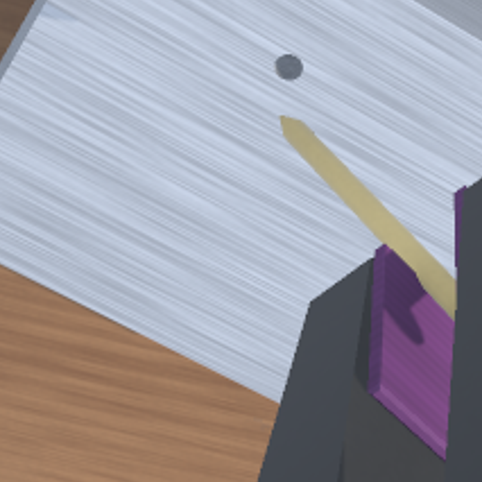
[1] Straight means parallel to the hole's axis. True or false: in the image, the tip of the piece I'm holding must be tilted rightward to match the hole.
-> True
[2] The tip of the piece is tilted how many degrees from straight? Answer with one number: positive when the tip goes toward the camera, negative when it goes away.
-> -8.7°
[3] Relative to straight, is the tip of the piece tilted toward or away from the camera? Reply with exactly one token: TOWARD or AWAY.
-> AWAY
